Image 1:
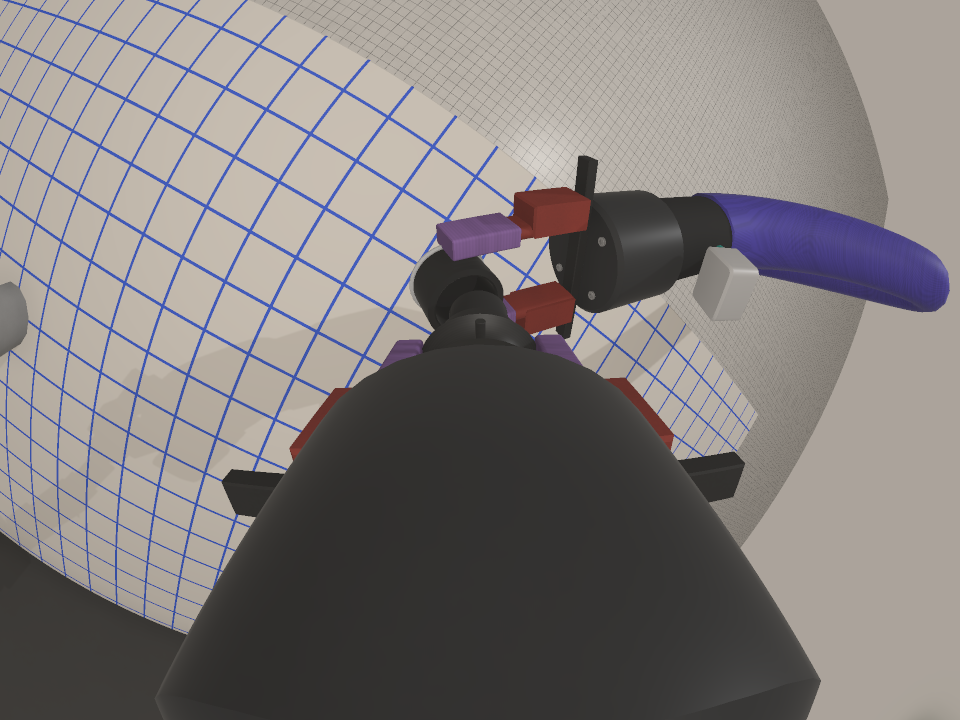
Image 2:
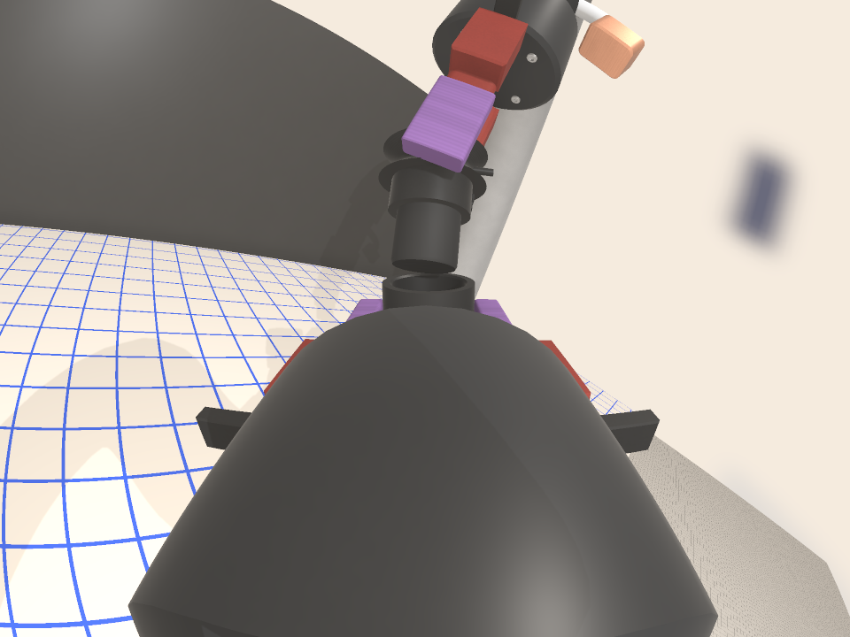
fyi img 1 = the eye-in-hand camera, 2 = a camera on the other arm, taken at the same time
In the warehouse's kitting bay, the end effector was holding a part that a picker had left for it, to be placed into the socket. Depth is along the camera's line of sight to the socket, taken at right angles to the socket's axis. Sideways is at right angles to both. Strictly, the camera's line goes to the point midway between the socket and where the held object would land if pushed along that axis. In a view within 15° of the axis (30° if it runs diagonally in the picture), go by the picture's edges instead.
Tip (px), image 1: [478, 314]
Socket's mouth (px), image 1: [466, 305]
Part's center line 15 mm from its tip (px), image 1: [478, 333]
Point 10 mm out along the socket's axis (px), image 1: [475, 317]
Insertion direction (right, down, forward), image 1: [-0.41, -0.63, 0.66]
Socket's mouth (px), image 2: [428, 281]
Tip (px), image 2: [423, 267]
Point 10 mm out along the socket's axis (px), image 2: [428, 256]
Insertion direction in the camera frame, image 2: [0.00, 0.94, 0.33]
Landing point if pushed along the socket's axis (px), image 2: [423, 282]
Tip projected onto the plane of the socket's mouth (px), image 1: [472, 307]
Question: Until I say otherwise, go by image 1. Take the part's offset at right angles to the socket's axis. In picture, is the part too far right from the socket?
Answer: Yes
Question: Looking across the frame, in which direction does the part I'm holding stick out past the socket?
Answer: To the right.
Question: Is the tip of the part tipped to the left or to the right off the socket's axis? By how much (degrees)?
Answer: 17° right
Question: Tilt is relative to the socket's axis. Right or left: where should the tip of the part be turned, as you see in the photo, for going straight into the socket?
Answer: left
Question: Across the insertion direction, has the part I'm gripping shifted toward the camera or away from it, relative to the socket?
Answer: It has shifted away from the camera.
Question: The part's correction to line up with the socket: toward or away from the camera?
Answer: Toward
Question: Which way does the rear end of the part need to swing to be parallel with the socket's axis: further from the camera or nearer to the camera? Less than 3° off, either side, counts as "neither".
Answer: Further
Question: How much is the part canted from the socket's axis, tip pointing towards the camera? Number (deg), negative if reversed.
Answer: -16
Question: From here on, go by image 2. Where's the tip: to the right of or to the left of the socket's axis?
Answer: Left
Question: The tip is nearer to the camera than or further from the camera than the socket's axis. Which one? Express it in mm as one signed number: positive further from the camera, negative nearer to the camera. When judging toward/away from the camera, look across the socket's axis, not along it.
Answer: -2.7
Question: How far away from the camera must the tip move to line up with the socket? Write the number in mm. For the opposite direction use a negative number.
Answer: +2.7
